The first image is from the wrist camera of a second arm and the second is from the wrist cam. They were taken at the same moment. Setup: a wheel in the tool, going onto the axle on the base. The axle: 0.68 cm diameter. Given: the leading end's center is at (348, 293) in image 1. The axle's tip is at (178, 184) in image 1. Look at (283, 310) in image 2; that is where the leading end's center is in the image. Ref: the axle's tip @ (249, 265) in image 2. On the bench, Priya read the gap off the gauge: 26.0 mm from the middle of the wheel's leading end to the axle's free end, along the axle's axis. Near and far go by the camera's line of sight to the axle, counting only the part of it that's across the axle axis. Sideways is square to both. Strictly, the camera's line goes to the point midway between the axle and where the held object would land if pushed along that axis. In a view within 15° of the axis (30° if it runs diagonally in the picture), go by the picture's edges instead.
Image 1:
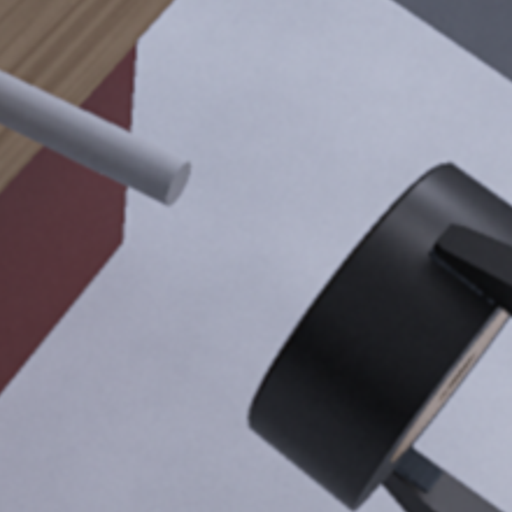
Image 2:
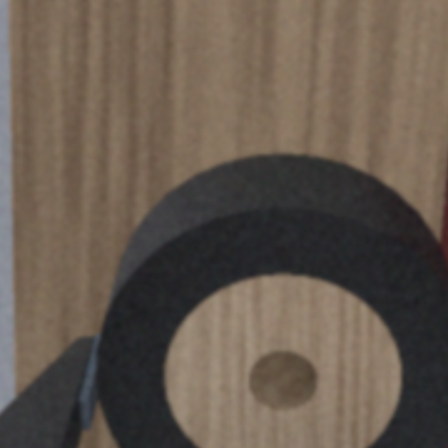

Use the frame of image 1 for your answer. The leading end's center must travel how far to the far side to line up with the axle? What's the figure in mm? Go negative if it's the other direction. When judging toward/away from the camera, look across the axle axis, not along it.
-8.3
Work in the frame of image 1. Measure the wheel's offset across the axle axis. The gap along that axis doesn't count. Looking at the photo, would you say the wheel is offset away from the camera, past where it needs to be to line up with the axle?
Yes
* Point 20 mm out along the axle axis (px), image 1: (309, 247)
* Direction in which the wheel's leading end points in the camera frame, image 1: [-0.76, -0.58, 0.29]
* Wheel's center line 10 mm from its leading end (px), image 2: (283, 347)
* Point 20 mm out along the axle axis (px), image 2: (227, 307)
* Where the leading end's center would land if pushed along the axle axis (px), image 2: (305, 255)
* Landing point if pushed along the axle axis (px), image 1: (183, 212)
